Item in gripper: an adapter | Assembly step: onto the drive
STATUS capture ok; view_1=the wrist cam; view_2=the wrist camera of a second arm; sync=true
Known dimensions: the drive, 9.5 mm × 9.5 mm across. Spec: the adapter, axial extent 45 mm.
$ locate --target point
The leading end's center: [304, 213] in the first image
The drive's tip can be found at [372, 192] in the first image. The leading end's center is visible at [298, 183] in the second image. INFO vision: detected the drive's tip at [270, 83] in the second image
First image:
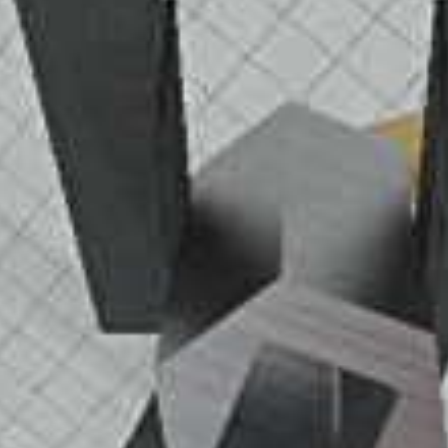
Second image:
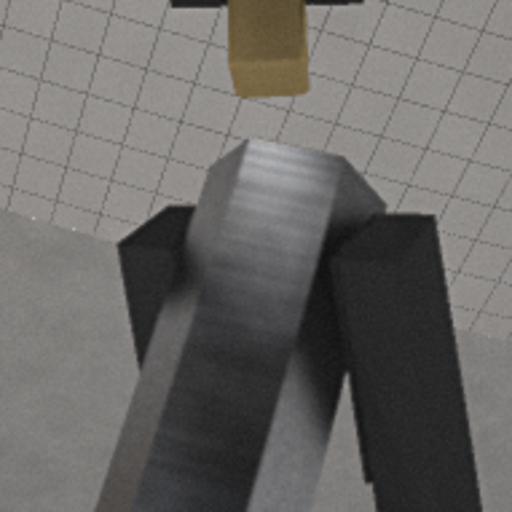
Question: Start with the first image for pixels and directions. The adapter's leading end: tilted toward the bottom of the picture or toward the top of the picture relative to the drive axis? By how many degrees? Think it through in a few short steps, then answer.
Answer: Leading end at [304, 213]
30 mm back along its center line: [304, 339]
If it were straight, that would be at [219, 254]
The difference has a component of 85.2 px toward the bottom of the picture
At about 13.38 px/mm, that's 85.2 / 13.38 = 6.4 mm
Its rear end leans asin(6.4 / 30) = 12° that way, so its leading end points toward the top of the picture
=> 12° up

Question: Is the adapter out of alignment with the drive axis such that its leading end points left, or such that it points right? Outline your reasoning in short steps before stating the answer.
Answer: Leading end at [304, 213]
30 mm back along its center line: [304, 339]
If it were straight, that would be at [219, 254]
The difference has a component of 80.7 px right
At about 13.16 px/mm, that's 80.7 / 13.16 = 6.1 mm
Its rear end leans asin(6.1 / 30) = 12° that way, so its leading end points left
=> Left

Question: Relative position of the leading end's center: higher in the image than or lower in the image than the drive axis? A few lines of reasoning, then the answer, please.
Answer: Leading end at [304, 213], drive at [372, 192]
Gap along the axis ≈ 14.3 mm
Pushed straight on, it lands at [335, 198]
Its miss has a component of 6.8 px toward the bottom of the picture
Scale that way ≈ 10.22 px/mm
Offset = 6.8 / 10.22 = 0.7 mm
=> Lower

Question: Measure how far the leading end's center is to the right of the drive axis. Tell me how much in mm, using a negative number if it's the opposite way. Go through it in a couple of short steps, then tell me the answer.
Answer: Leading end at [304, 213], drive at [372, 192]
Gap along the axis ≈ 14.3 mm
Pushed straight on, it lands at [335, 198]
Its miss has a component of 37.0 px left
Scale that way ≈ 10.09 px/mm
Offset = 37.0 / 10.09 = 3.7 mm
=> -3.7
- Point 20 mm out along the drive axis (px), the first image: [332, 213]
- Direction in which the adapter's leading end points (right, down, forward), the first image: [-0.02, -0.31, 0.95]
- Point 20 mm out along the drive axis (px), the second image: [273, 236]
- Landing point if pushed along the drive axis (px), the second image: [294, 75]

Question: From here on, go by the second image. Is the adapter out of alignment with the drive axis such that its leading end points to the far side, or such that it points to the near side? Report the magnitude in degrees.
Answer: 6° to the far side

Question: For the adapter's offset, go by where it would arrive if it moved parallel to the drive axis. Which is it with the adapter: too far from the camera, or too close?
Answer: Too close to the camera, 2.1 mm.

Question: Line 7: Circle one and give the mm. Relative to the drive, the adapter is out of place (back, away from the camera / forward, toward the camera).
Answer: Forward, toward the camera, 2.1 mm
